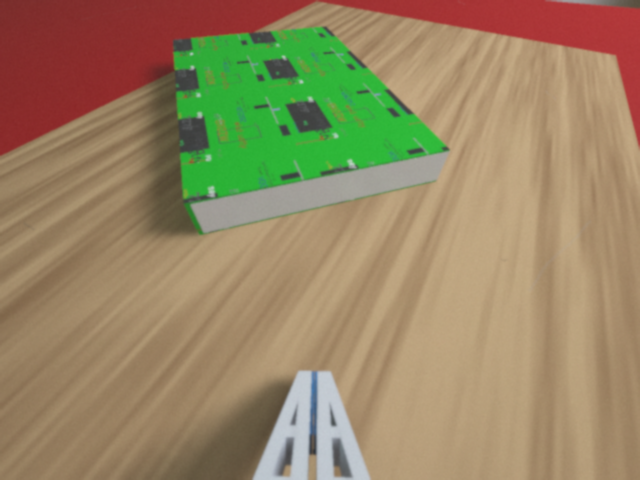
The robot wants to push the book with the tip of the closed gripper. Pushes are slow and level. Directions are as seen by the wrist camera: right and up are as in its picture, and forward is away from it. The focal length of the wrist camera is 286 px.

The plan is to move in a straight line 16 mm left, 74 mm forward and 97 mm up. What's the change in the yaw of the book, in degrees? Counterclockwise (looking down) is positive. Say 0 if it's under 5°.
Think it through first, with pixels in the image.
The push goes from [314, 379] to [288, 143].
In the image, it goes mostly up.
The center of mass is at [282, 98]. Projected to the push's height, it's at [282, 105].
The push's line passes through the center of mass.
Pushing up, through the center of mass, slides it with almost no turn.
Answer: 0

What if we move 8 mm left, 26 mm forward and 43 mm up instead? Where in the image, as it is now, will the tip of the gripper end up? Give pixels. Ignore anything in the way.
[295, 238]

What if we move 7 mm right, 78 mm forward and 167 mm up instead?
[329, 23]
